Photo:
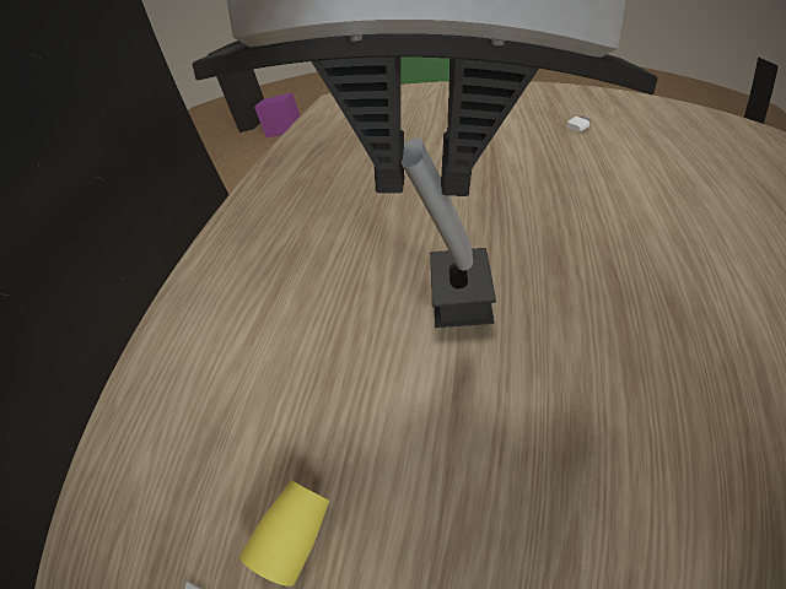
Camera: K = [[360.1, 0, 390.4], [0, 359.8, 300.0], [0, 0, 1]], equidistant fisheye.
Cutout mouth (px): (458, 275)
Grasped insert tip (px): (464, 254)
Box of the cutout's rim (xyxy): [448, 262, 468, 288]
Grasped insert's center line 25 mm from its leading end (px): (443, 211)
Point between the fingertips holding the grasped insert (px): (422, 187)
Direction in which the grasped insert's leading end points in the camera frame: [0.44, 0.51, 0.74]
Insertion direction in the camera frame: [0.17, 0.63, 0.76]
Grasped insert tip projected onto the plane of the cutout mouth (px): (465, 301)
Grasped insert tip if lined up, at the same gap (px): (455, 228)
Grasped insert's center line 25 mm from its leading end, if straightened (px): (461, 203)
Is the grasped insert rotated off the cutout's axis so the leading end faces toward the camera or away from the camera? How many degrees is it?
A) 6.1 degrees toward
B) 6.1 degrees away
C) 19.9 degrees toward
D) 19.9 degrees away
B
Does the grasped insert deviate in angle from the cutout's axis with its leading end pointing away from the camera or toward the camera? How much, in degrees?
6.1 degrees away
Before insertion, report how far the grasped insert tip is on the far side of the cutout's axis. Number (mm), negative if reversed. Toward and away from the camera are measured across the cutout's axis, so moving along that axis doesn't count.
-17
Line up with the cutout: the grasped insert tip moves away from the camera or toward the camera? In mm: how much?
17 mm away
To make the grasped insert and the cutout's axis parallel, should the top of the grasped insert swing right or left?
Right
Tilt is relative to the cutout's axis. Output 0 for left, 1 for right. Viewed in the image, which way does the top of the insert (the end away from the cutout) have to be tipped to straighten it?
1
